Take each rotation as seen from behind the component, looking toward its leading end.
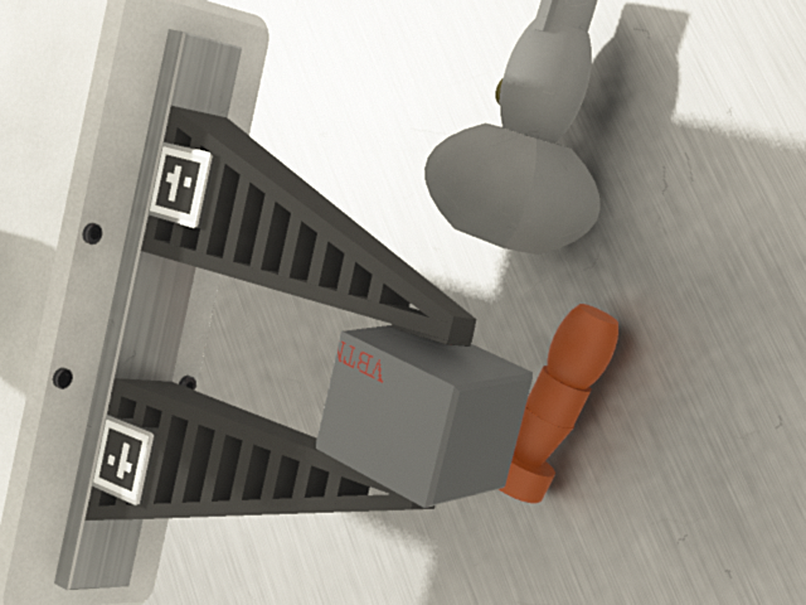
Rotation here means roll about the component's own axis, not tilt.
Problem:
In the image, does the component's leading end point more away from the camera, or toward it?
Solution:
toward
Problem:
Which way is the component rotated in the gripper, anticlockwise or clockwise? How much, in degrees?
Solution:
clockwise, 9°
